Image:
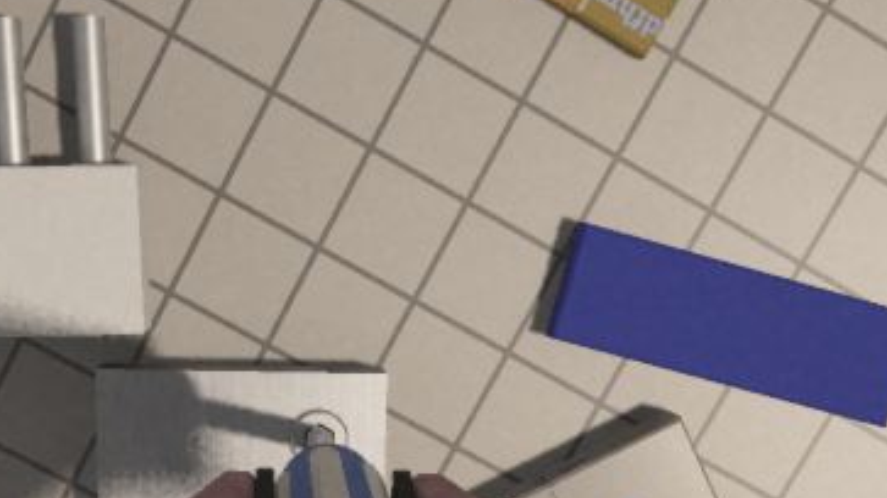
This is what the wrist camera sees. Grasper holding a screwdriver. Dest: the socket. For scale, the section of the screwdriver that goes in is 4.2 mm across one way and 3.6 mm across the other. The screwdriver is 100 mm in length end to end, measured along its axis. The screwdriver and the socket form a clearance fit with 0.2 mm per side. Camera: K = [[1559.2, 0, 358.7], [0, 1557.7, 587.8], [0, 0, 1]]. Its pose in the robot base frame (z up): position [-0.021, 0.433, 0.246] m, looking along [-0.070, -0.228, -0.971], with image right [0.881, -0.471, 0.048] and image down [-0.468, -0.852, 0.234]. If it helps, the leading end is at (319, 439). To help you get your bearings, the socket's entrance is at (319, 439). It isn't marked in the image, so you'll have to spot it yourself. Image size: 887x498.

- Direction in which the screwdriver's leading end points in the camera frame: [-0.05, -0.23, 0.97]
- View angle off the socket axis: 8.2°
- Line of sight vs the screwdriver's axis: 8.1°
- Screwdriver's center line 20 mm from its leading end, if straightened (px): (322, 459)
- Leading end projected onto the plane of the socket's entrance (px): (319, 439)
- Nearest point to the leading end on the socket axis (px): (319, 439)
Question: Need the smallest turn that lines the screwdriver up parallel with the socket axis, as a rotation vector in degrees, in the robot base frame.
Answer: [0, 0, 0]
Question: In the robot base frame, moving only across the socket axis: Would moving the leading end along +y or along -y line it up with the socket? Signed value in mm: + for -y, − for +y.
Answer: 0.0
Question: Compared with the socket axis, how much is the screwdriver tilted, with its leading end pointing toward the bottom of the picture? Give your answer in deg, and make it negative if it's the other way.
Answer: 0.0
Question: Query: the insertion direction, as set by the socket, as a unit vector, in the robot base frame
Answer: [0.00, 0.00, -1.00]
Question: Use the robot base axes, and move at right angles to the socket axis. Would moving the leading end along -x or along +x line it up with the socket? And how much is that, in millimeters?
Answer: 0.0 mm
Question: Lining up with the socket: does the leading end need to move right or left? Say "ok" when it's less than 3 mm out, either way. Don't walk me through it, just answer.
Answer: ok
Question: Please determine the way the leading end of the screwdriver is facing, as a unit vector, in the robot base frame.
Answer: [0.00, 0.00, -1.00]
